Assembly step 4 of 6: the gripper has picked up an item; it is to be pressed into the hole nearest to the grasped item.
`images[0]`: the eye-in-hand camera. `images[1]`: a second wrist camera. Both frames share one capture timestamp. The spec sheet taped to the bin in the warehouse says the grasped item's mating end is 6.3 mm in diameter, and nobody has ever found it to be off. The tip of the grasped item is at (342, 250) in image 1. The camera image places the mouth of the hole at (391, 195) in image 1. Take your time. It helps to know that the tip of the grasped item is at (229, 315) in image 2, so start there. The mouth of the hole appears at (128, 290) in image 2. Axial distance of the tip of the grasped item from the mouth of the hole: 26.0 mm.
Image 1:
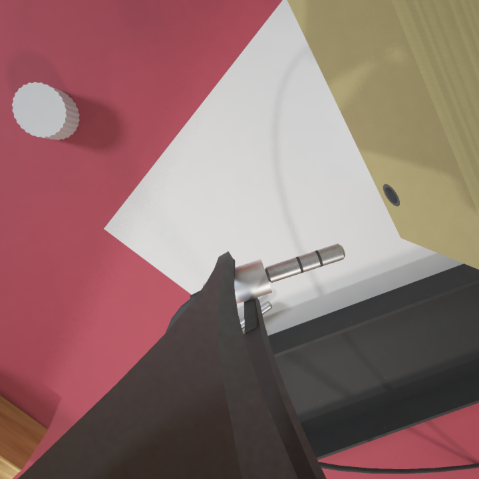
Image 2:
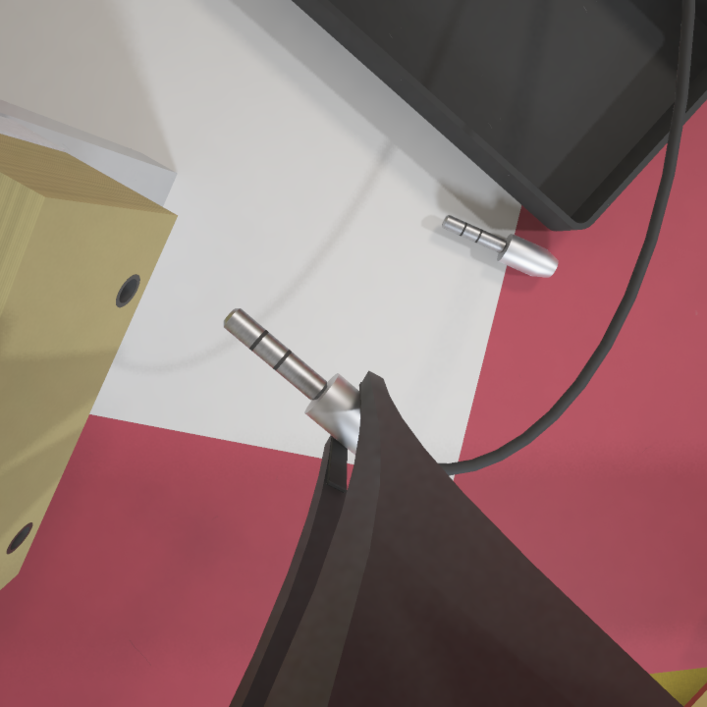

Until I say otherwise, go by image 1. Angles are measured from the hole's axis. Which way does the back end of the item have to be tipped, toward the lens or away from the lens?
Away from the lens
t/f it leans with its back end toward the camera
true
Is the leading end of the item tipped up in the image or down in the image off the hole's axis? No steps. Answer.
Down
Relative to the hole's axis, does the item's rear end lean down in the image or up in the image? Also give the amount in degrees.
Up, 12°
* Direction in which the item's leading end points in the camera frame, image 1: [0.95, -0.32, -0.04]
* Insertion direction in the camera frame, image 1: [0.86, -0.51, -0.07]
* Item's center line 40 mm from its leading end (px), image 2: (351, 417)
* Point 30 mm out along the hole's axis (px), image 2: (233, 348)
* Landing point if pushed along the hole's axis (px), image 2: (134, 262)
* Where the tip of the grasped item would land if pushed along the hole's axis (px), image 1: (404, 215)
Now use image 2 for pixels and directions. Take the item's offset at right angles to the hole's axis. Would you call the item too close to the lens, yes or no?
Yes
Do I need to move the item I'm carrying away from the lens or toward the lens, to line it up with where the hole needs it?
I need to move it away from the lens.
